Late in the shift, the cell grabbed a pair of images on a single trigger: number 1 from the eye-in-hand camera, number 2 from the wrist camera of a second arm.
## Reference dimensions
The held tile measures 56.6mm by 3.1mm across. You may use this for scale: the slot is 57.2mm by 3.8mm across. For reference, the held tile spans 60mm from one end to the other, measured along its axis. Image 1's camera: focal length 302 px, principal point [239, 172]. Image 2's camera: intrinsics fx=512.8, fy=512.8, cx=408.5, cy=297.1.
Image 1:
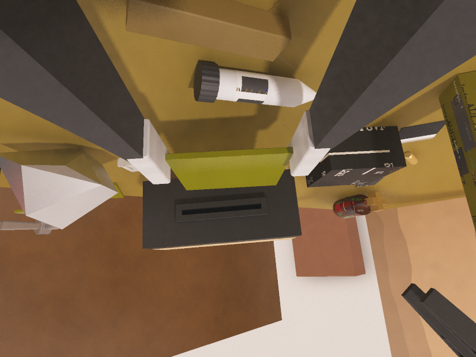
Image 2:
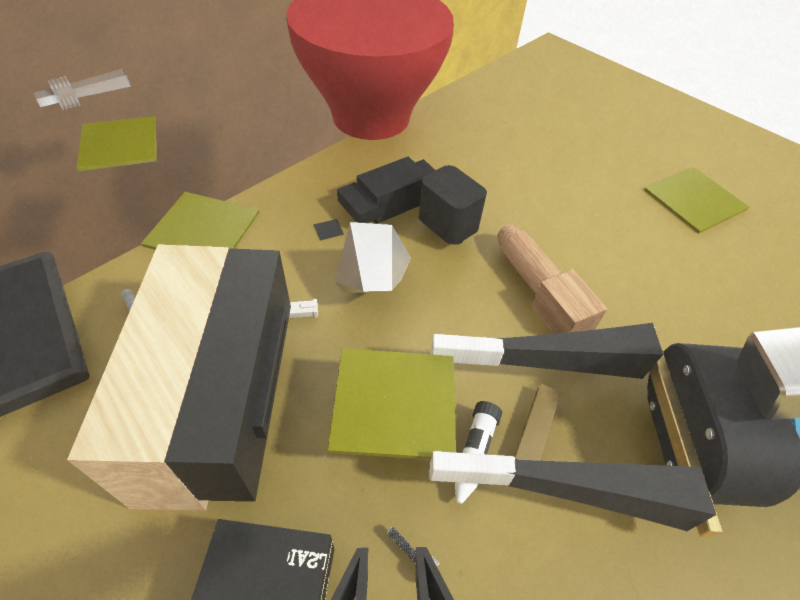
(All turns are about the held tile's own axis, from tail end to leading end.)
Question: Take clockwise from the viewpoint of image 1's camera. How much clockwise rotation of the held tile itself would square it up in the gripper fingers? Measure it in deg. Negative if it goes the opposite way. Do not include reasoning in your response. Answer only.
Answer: 0
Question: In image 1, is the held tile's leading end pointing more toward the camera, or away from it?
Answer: away
